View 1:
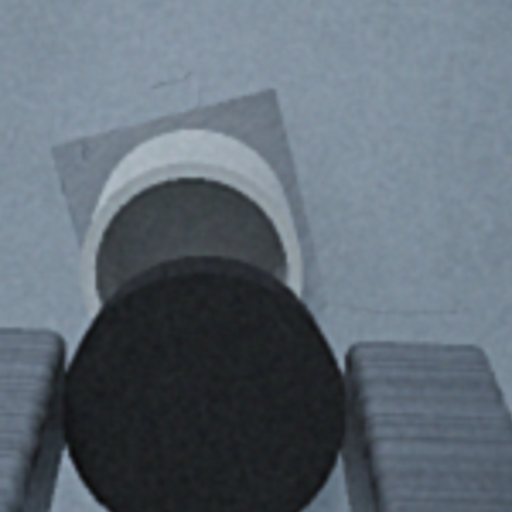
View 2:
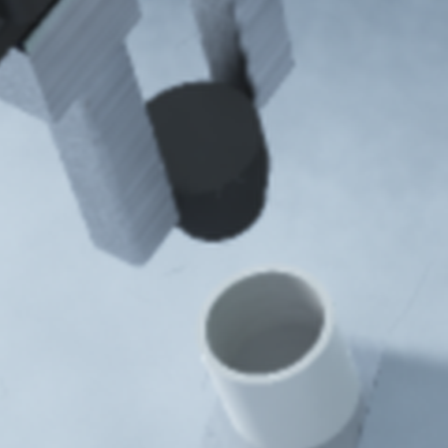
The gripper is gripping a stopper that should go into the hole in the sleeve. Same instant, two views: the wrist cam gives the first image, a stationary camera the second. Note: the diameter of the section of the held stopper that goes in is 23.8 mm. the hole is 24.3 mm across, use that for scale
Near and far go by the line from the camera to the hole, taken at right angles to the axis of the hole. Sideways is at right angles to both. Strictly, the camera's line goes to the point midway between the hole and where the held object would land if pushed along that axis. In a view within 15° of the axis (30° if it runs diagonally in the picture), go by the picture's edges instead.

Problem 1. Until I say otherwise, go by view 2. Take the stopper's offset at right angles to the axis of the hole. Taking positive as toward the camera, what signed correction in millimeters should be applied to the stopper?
+2 mm
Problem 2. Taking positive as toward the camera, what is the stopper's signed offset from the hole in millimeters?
-2 mm
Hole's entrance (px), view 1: (191, 275)
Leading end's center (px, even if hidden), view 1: (205, 350)
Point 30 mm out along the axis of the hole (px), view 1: (188, 333)
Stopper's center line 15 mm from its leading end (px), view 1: (204, 391)
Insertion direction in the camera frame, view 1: [-0.04, -0.37, 0.93]
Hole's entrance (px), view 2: (265, 322)
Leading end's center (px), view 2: (219, 202)
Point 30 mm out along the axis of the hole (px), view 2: (234, 247)
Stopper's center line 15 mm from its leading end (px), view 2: (201, 159)
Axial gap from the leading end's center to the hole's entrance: 43 mm
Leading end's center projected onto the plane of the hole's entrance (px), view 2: (263, 312)
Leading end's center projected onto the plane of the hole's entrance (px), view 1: (206, 264)
